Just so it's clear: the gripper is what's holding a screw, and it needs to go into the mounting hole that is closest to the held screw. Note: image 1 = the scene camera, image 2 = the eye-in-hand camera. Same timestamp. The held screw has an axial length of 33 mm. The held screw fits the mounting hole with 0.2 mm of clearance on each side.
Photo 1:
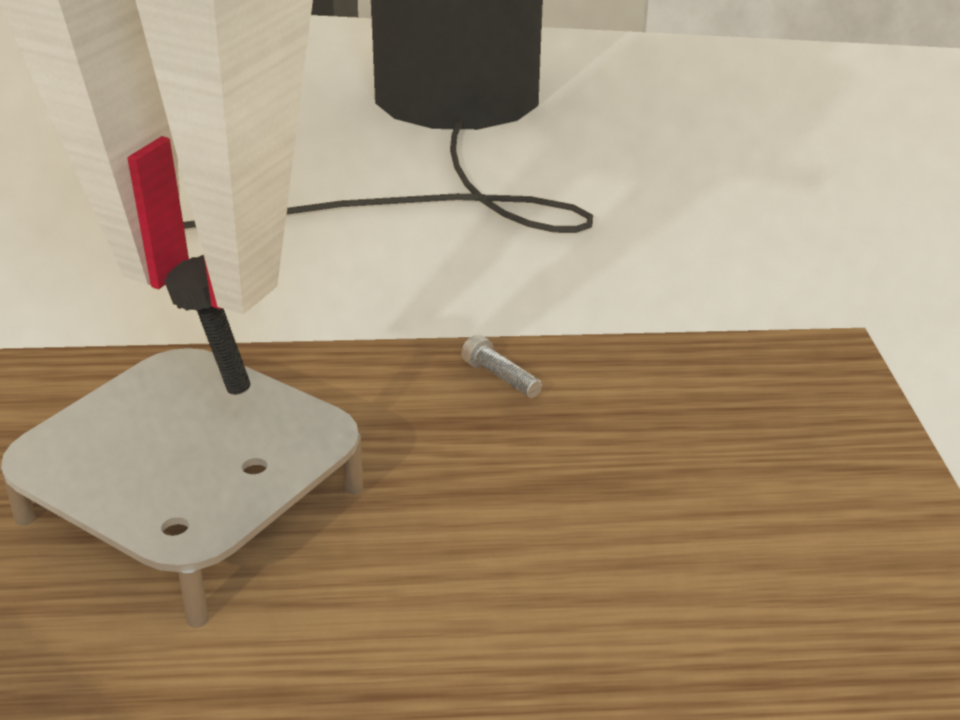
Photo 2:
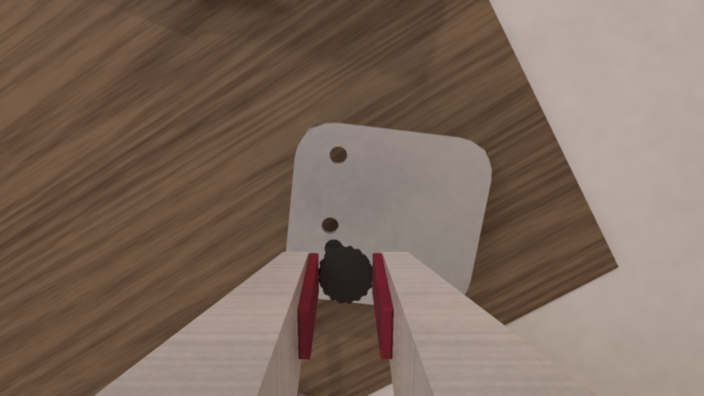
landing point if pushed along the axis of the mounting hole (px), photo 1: x=248, y=464
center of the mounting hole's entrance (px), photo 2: x=330, y=225
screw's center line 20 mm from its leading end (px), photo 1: x=213, y=319
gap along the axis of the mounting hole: 23 mm
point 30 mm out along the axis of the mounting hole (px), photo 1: x=243, y=365
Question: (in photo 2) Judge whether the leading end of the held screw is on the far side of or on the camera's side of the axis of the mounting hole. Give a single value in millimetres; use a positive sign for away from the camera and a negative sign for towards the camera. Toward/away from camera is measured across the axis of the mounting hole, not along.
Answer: 0
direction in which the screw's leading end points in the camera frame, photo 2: [-0.13, -0.13, 0.98]
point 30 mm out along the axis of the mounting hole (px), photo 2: x=327, y=256
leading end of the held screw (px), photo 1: x=239, y=387
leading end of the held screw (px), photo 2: x=333, y=247
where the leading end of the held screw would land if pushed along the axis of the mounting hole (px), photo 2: x=334, y=225
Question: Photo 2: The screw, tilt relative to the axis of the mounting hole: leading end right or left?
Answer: left
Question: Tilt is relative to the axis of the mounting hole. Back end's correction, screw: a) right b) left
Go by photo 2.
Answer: b
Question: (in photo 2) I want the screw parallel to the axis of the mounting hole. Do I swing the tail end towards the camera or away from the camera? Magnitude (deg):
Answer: 8.5° away
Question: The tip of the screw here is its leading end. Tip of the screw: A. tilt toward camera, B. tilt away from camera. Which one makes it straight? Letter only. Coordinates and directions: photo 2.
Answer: A
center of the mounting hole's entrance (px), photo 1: x=254, y=466
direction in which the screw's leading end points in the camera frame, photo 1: [0.16, 0.78, 0.61]
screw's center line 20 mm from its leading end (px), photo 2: x=340, y=263
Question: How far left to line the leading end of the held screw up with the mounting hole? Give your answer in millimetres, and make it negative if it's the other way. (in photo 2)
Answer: 2
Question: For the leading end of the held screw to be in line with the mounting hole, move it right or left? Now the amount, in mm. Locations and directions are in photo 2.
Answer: 2 mm left
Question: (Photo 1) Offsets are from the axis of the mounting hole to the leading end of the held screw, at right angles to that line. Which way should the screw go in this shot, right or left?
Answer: It should go right.
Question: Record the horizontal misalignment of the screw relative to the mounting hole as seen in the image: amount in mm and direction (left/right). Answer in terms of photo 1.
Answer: 1 mm left
